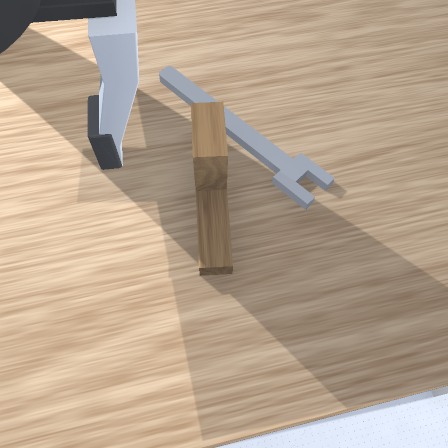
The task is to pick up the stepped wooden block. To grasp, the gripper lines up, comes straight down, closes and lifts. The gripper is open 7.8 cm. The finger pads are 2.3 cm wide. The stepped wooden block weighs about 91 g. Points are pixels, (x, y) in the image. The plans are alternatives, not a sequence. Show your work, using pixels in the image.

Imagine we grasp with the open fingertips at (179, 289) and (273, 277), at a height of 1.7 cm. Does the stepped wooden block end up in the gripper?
Way in: clear.
Between the pads: nothing. They close 0.3 cm to the side of it.
Answer: No

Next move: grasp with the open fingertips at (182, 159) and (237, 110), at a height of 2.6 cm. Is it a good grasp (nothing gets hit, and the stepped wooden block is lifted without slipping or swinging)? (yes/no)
Way in: clear.
The fingers overlap it by 4.3 cm from their tips.
They meet a corner or a slope.
That's too steep for friction to hold.
Answer: no

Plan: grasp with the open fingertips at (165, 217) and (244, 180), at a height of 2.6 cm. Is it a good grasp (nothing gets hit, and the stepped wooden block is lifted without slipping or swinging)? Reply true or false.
Way in: clear.
The fingers overlap it by 4.3 cm from their tips.
They only catch its edge, so the first finger pushes it aside.
Answer: false
